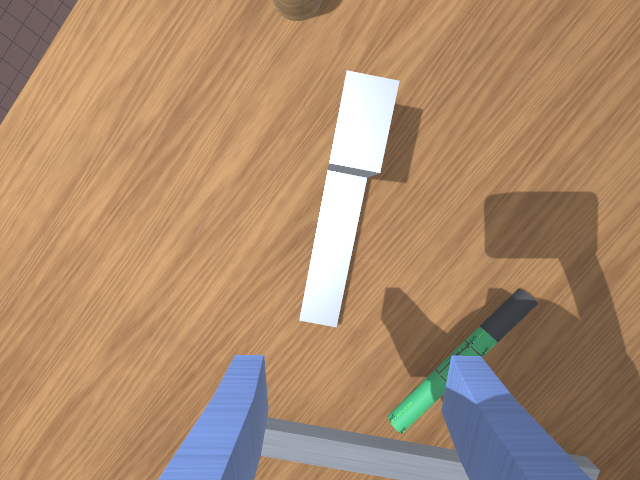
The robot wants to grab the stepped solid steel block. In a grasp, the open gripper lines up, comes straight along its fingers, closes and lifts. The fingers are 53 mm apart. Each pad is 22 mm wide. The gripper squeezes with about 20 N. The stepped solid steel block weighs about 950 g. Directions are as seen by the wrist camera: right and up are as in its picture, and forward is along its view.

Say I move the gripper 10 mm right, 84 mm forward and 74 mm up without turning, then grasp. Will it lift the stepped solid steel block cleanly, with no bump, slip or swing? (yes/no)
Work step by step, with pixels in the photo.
Open fingertips: (309, 181) and (407, 181)
Their height above the table: 66 mm
Way in: clear.
Between the pads: nothing. They close 2 mm short of it.
Answer: no

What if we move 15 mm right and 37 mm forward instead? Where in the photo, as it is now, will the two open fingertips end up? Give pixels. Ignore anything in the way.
(317, 345) and (448, 346)

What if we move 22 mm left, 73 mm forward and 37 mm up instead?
(246, 250) and (350, 250)

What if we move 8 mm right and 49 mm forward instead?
(302, 336) and (423, 337)

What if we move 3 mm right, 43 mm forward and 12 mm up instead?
(290, 313) and (416, 313)
